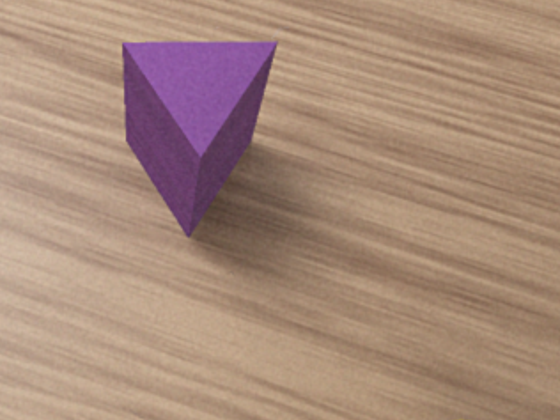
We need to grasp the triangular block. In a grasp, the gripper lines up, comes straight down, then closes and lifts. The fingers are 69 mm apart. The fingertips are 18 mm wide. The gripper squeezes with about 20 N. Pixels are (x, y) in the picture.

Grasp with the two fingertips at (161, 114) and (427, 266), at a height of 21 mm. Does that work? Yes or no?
No
